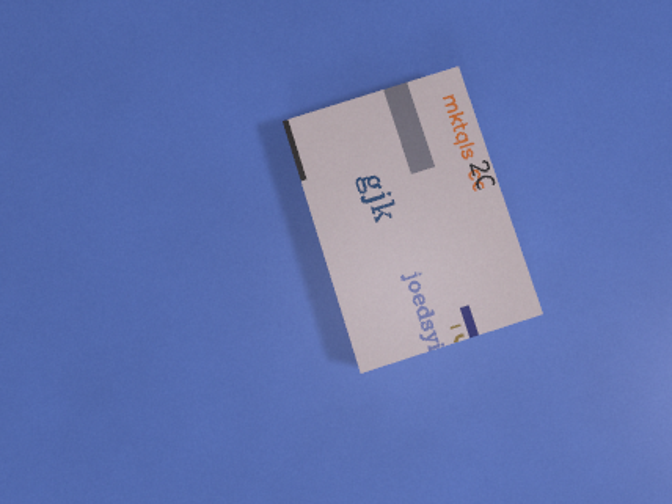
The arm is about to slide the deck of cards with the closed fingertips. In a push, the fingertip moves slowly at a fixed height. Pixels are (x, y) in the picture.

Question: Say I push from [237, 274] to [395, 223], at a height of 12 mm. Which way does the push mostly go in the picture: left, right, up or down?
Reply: right

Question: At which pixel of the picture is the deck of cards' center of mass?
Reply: [410, 219]

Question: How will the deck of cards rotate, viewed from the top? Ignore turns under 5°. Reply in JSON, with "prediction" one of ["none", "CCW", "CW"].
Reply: {"prediction": "none"}
